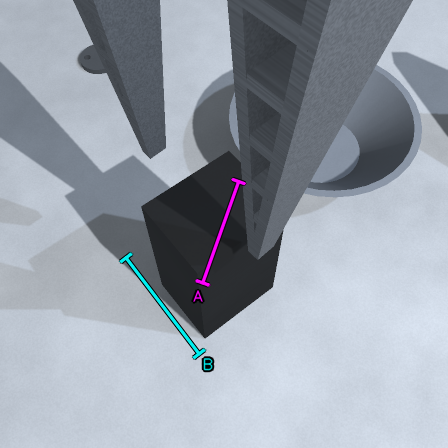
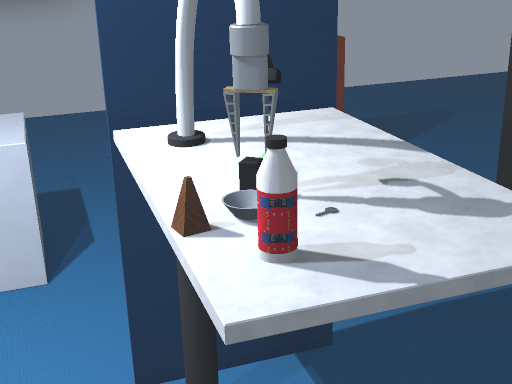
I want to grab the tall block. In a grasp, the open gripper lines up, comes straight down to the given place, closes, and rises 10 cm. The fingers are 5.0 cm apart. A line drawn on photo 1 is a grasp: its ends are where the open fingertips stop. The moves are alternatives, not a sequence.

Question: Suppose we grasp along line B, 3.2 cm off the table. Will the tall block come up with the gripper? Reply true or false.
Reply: false

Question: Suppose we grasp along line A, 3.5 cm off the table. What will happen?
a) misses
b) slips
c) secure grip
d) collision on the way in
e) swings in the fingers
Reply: d
